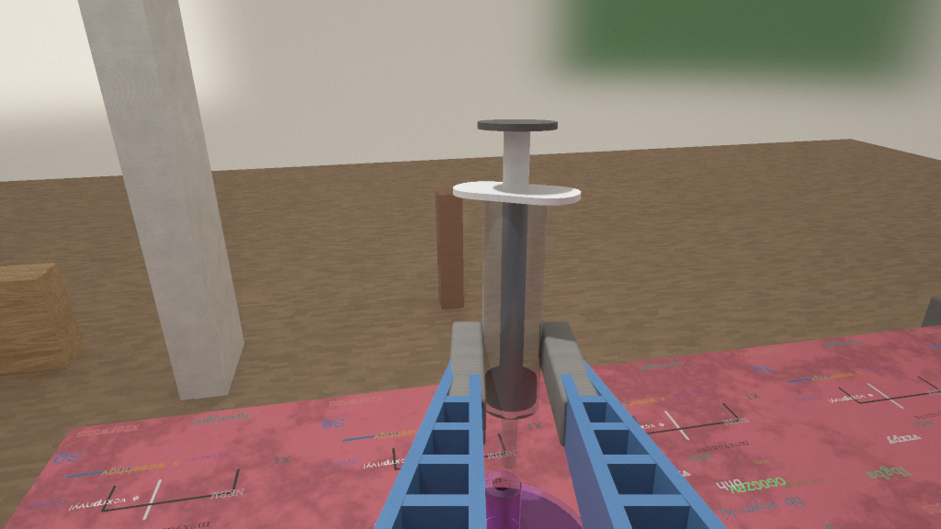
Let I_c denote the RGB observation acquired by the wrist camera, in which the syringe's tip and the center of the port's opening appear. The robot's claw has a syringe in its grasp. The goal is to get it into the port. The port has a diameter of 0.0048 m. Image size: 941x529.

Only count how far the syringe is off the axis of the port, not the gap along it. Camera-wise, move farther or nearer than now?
Nearer
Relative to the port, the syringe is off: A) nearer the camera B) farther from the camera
B
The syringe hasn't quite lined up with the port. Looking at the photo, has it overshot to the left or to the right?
It has overshot to the right.
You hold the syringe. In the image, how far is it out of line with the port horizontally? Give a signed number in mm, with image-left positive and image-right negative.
-1.7 mm
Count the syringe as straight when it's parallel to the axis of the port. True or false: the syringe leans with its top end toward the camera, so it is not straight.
False
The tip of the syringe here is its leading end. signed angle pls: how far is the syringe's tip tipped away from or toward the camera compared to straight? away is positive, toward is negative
-5.9°
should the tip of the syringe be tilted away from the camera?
yes
